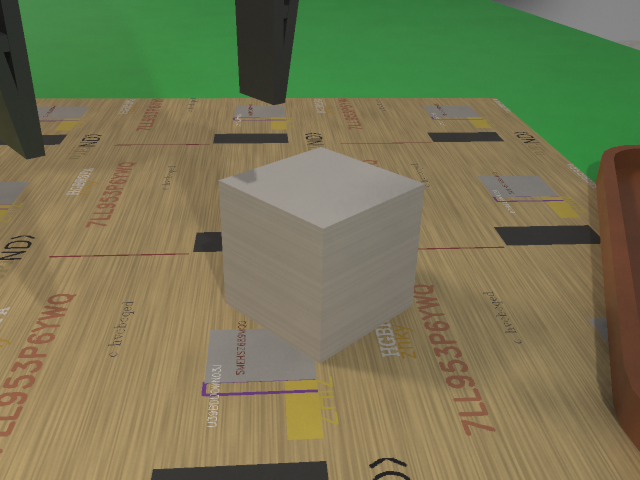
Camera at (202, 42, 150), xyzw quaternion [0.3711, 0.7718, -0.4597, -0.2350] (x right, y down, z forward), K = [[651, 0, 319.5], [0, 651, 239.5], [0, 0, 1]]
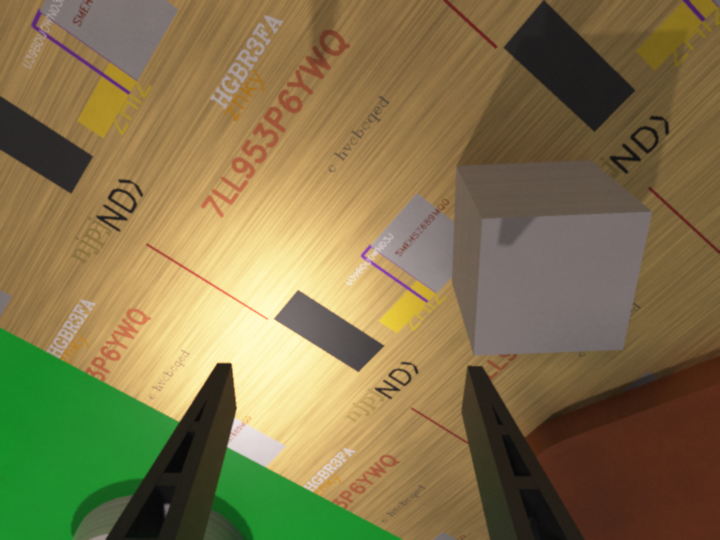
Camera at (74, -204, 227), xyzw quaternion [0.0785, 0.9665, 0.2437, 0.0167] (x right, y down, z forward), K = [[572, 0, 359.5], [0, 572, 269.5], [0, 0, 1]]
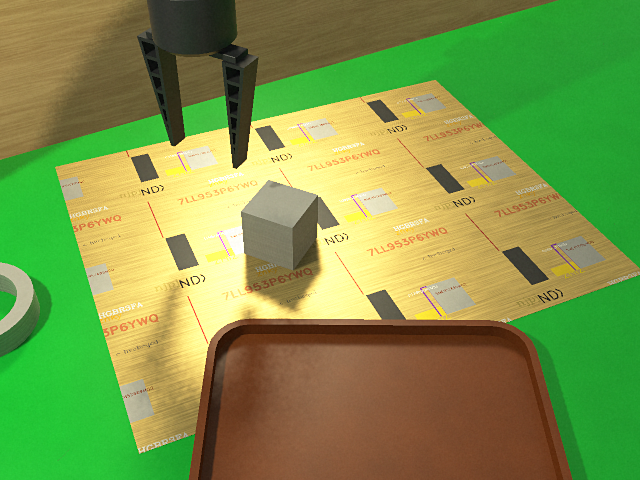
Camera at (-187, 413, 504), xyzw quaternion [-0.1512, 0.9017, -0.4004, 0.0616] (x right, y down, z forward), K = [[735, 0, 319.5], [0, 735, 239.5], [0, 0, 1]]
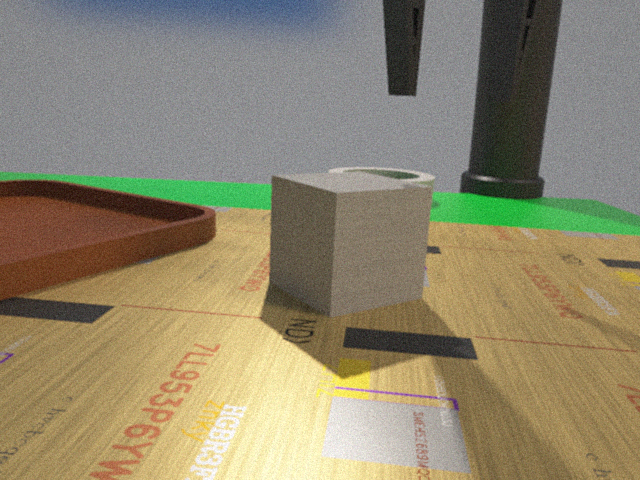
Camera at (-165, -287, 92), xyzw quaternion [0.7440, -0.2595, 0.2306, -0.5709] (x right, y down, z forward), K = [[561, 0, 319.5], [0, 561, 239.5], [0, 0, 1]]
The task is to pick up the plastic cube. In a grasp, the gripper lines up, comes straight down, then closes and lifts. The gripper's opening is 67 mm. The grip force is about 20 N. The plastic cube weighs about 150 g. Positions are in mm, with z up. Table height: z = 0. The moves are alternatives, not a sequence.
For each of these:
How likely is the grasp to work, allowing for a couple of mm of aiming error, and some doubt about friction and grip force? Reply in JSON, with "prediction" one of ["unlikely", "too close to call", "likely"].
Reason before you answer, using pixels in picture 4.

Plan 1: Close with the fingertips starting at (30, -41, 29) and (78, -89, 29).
Open fingertips: (294, 211) and (412, 219)
Their height above the table: 29 mm
Way in: clear.
The fingers overlap it by 26 mm from their tips.
They meet a corner or a slope.
That's too steep for friction to hold.
Answer: {"prediction": "unlikely"}

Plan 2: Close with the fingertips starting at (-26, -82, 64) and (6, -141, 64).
Open fingertips: (253, 163) and (403, 177)
Their height above the table: 64 mm
Way in: clear.
Between the pads: nothing. They close 9 mm short of it.
Answer: {"prediction": "unlikely"}

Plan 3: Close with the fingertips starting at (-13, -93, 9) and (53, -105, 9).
Open fingertips: (287, 284) and (402, 268)
Their height above the table: 9 mm
Way in: clear.
The fingers overlap it by 46 mm from their tips.
Width at the pads: 55 mm
Once gripped, the pads press on it head-on.
Weight: about 150 g
Center of mass: (346, 236), 5 mm horizontally from the middle of where it's gripped
The pads can hold that.
Answer: {"prediction": "likely"}

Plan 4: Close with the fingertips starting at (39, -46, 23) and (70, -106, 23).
Open fingertips: (311, 222) and (427, 237)
Their height above the table: 23 mm
Way in: clear.
The fingers overlap it by 32 mm from their tips.
They meet a corner or a slope.
That's too steep for friction to hold.
Answer: {"prediction": "unlikely"}

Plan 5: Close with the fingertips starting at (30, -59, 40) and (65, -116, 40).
Open fingertips: (314, 198) and (439, 211)
Their height above the table: 40 mm
Way in: clear.
The fingers overlap it by 15 mm from their tips.
They meet a corner or a slope.
That's too steep for friction to hold.
Answer: {"prediction": "unlikely"}
